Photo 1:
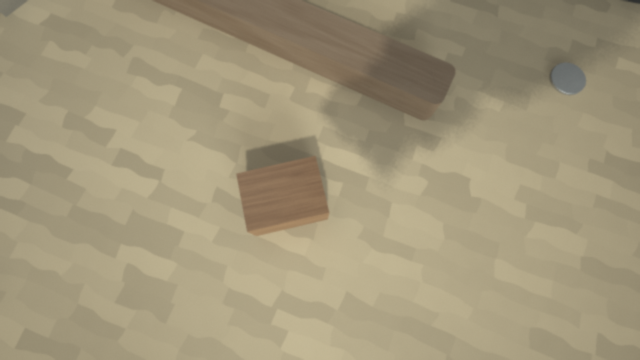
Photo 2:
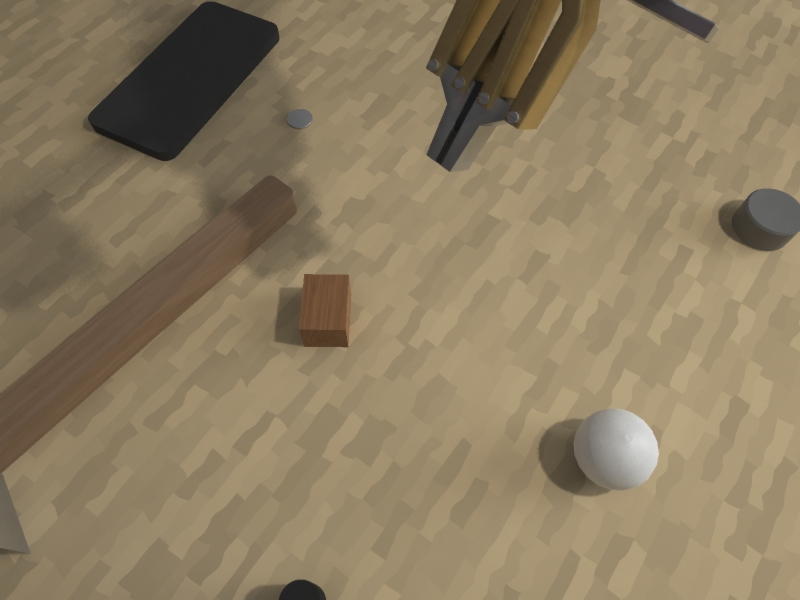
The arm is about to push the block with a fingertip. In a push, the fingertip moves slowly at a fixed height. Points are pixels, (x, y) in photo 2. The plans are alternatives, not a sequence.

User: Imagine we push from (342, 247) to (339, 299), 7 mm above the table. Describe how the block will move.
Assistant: It slides, and turns clockwise by about 20° (seen from above).

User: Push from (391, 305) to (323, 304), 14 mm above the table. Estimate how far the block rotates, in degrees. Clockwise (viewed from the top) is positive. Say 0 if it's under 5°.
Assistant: -33

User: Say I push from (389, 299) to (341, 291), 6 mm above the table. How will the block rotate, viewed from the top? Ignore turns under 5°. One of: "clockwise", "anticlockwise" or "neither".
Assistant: anticlockwise
